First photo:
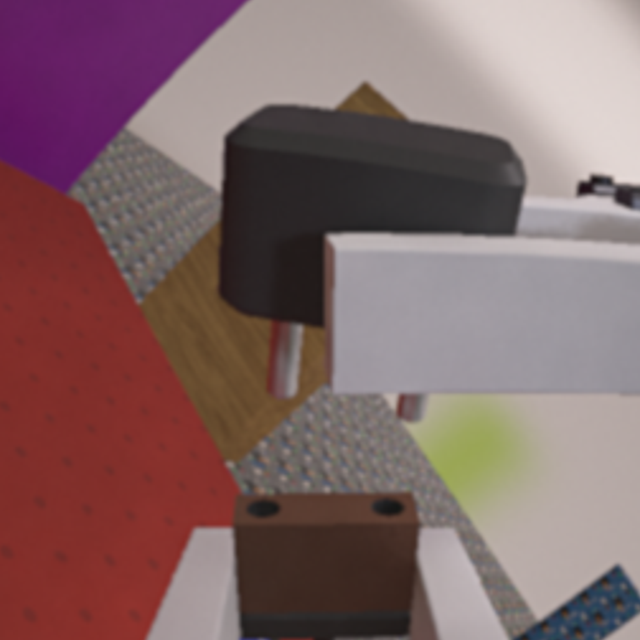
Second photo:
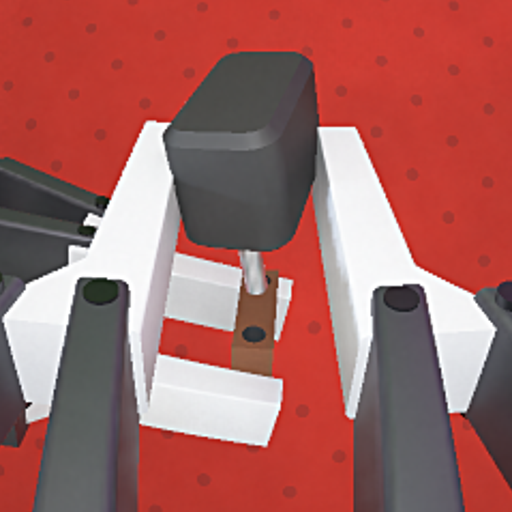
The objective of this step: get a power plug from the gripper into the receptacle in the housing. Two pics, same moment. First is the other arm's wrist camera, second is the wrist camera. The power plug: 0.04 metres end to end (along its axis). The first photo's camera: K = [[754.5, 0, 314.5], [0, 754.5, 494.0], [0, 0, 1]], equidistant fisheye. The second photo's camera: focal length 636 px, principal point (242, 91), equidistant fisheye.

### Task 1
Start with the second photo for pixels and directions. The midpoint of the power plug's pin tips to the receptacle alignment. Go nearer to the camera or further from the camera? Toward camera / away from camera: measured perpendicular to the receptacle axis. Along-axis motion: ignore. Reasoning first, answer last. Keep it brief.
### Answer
The second photo: leading end at (269, 257), receptacle at (257, 306)
The first photo: leading end at (345, 404), receptacle at (325, 507)
Let g be the gap along the axis, d the offset away from the second photo's camera, and s the offset to the right in the second photo
s ≈ 2.1 mm
In the second photo it looks 10.3 mm out along the axis: 0.75 g + 0.66 d - 0.01 s = 10.3
In the first photo it looks 2.6 mm across the axis (right is positive): -1.0 d - 0.08 s = 2.6
Solving: g = 16.2 mm, d = -2.8 mm
Answer: Further
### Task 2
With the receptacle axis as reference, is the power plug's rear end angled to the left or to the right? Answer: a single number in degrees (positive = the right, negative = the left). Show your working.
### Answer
Leading end at (269, 257)
30 mm back along its center line: (249, 136)
If it were straight, that would be at (276, 129)
The difference has a component of 26.2 px to the left
At about 5.32 px/mm, that's 26.2 / 5.32 = 4.9 mm
Its rear end leans asin(4.9 / 30) = 9° that way, so its leading end points to the right
Answer: -9
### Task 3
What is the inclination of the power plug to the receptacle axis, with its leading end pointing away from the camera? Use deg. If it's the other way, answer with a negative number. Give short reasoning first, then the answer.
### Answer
If it were straight, the power plug would be seen about 53° from end-on
It's seen about 49° from end-on
Its rear end leans 53 - 49 = 4° nearer to the camera, so its leading end points further from the camera
Answer: 4
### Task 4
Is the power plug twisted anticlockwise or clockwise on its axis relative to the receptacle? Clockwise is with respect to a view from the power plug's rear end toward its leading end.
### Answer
Clockwise
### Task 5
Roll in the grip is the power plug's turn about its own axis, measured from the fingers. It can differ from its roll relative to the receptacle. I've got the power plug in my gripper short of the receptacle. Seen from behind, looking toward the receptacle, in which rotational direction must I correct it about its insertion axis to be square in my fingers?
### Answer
Counter-clockwise
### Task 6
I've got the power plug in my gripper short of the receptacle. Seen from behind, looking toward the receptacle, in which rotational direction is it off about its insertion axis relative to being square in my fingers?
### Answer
Clockwise
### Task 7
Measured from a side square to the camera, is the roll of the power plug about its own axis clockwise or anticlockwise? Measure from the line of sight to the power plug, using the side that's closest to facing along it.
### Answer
Clockwise
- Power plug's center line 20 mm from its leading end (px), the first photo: (362, 277)
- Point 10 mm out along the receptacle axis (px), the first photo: (326, 449)
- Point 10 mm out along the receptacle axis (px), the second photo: (258, 272)
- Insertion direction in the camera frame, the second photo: [-0.02, 0.93, 0.38]
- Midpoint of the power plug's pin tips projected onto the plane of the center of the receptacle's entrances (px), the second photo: (265, 314)
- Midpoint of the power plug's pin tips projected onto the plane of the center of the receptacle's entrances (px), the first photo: (342, 500)
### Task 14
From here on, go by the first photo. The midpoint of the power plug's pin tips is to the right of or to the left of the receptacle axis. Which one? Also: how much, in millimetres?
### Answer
2.6 mm right
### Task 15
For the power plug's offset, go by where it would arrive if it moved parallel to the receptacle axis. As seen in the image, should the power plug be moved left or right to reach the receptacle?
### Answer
Left
